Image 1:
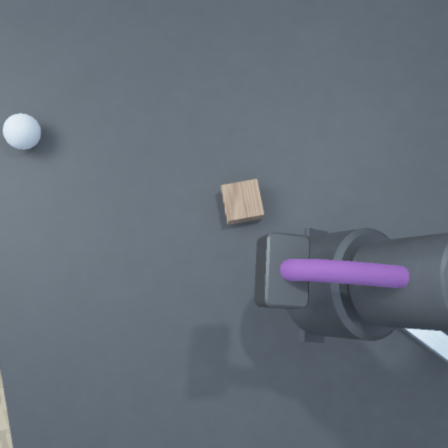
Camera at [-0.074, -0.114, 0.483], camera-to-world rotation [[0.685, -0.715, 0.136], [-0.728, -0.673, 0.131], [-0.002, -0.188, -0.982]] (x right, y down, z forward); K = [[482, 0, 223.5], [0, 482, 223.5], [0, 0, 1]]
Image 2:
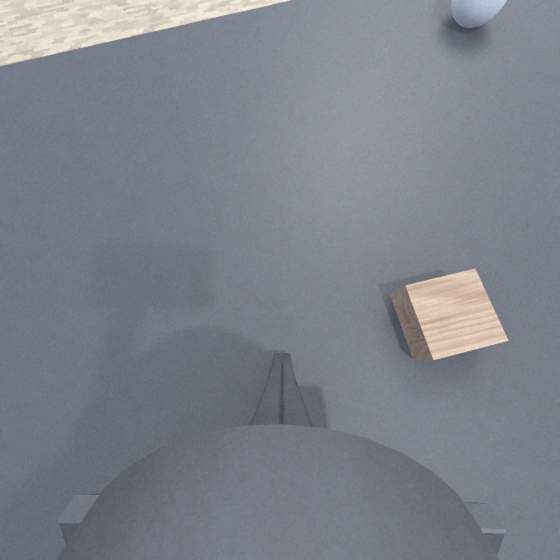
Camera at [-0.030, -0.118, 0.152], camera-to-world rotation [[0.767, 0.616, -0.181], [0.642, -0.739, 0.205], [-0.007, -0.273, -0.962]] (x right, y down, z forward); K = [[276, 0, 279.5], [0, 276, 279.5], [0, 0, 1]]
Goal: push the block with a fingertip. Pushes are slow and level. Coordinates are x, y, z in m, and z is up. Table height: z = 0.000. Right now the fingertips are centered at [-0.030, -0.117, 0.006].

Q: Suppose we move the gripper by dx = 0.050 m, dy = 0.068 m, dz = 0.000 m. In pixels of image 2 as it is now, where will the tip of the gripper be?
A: [436, 316]

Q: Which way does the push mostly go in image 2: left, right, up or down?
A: right

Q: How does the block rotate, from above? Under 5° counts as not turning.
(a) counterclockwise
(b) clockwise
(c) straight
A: c
